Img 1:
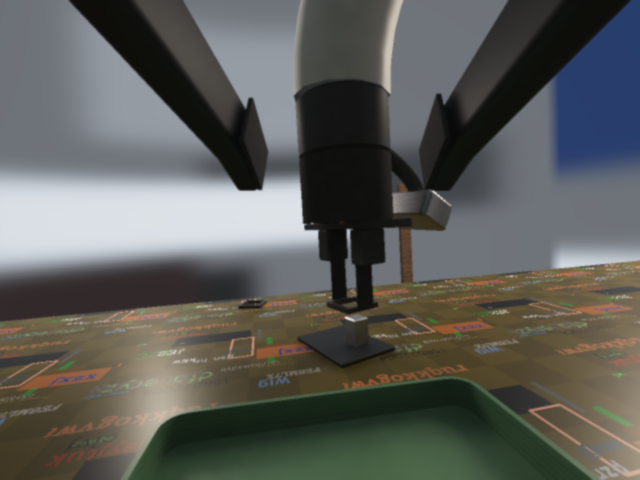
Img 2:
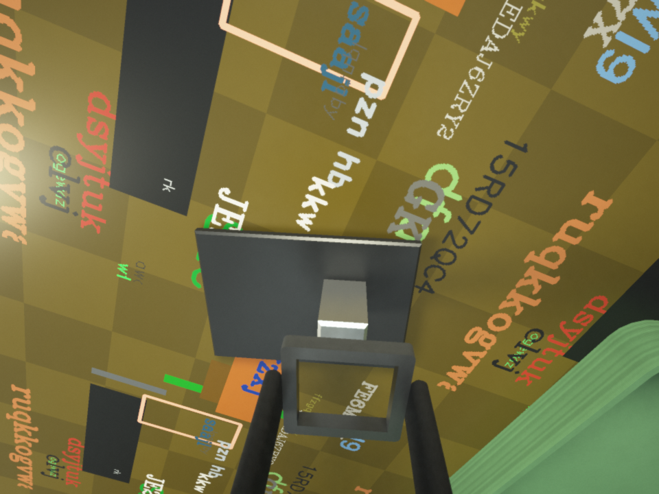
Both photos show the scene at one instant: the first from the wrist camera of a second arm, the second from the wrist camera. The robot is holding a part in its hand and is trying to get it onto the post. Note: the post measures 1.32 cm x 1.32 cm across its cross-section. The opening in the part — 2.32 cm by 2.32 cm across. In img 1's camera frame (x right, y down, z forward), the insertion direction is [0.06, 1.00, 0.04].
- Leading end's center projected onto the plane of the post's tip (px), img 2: [345, 356]
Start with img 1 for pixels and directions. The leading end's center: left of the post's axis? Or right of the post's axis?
Left
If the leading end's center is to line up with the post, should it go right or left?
Right
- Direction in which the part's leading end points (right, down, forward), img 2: [0.06, -0.45, 0.89]
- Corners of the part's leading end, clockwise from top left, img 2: [283, 333], [413, 342], [397, 427], [286, 419]
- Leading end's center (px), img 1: [352, 307]
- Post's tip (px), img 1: [356, 317]
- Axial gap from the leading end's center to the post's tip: 9 mm
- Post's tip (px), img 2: [341, 343]
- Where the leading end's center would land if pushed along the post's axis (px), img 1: [352, 318]
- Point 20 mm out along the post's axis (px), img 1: [354, 292]
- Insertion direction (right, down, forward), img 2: [0.06, -0.45, 0.89]
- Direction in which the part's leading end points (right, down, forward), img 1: [0.06, 1.00, 0.04]
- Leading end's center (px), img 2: [344, 384]
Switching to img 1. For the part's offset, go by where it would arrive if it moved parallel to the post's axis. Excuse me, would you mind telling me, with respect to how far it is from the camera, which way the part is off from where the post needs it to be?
Too near the camera
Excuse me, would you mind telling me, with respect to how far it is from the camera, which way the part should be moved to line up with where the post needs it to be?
Farther from the camera
